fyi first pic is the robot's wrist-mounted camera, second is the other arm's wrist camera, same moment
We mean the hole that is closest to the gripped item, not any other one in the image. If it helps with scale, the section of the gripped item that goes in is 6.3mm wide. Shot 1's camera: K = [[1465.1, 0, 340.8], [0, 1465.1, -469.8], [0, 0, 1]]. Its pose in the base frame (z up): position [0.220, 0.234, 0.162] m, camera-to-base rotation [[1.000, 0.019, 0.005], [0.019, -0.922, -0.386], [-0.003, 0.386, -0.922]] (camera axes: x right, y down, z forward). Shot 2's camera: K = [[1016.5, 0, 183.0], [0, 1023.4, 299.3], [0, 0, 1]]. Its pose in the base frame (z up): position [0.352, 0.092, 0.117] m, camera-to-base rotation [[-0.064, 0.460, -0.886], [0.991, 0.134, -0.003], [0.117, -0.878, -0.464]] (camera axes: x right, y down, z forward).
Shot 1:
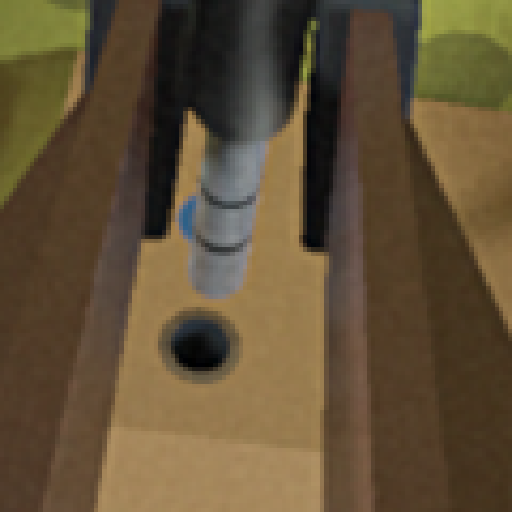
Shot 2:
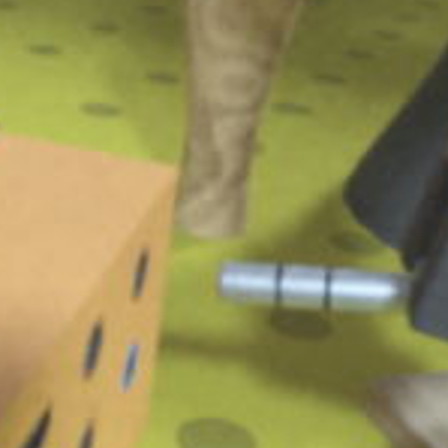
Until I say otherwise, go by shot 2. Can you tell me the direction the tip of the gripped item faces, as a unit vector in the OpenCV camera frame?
[-0.98, -0.07, 0.17]

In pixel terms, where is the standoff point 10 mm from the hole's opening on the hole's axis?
(201, 286)

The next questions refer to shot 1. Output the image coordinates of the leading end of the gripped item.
(215, 276)

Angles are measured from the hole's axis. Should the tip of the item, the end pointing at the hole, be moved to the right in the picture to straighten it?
No

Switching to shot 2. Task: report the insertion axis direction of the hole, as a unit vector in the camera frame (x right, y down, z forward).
[-0.97, -0.20, 0.14]

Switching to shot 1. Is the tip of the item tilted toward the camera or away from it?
away

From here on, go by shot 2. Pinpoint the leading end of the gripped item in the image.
(219, 282)

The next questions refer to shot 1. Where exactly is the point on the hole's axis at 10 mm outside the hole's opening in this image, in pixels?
(212, 282)

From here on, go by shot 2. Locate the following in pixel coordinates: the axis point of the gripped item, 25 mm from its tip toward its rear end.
(381, 292)

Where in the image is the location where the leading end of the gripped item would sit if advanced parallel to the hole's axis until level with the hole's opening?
(141, 265)

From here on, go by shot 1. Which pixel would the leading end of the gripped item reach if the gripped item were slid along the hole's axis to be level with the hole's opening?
(199, 356)

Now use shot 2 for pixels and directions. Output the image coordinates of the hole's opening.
(140, 273)

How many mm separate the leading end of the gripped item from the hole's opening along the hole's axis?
12.7 mm

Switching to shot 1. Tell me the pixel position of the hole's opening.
(200, 345)

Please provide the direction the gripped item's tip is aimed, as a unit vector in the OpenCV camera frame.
[-0.13, 0.85, 0.50]
